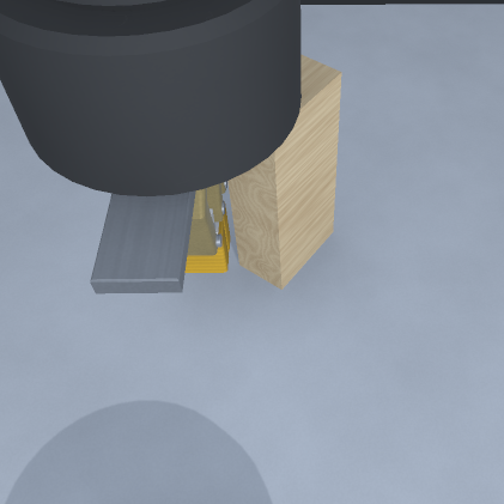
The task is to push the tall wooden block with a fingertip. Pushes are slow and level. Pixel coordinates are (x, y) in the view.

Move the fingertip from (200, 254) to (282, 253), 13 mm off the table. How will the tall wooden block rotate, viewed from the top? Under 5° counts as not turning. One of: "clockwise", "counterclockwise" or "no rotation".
counterclockwise
